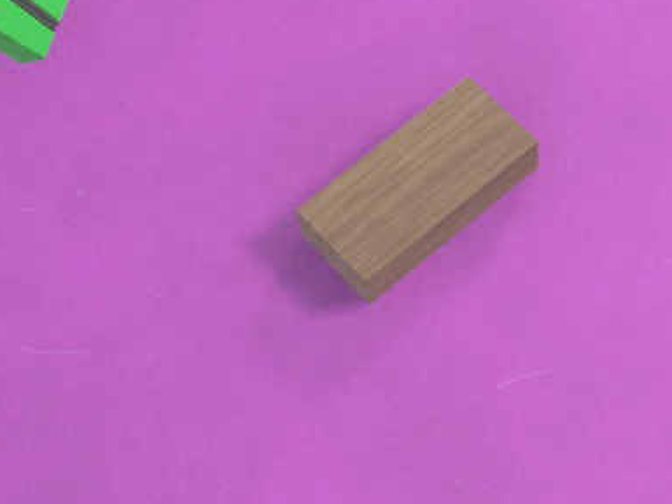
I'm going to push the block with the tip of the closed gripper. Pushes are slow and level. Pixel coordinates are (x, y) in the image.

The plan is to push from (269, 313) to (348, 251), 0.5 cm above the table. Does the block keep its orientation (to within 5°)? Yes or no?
Yes
